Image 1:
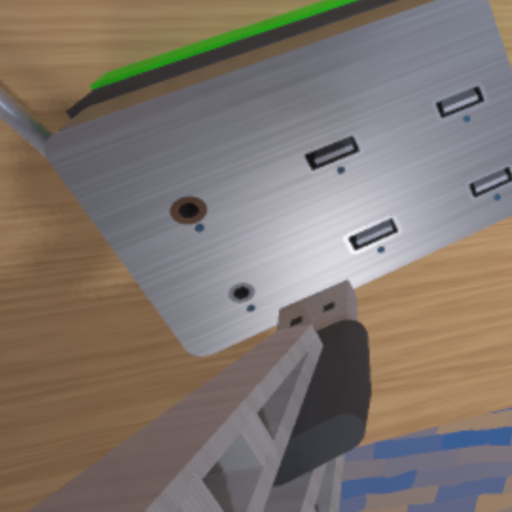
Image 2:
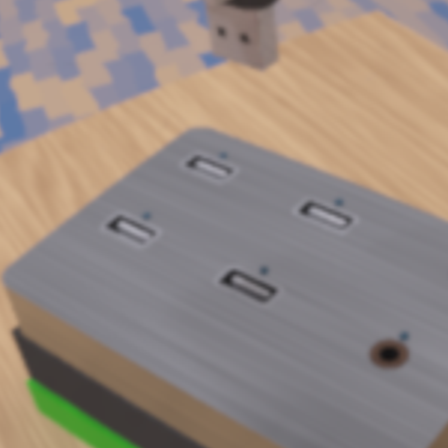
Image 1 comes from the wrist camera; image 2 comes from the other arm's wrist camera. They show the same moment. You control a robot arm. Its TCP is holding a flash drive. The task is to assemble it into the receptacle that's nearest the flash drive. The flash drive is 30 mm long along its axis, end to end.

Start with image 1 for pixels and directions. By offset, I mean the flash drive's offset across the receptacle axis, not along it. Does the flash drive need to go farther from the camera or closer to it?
Closer to the camera, by 5.0 mm.
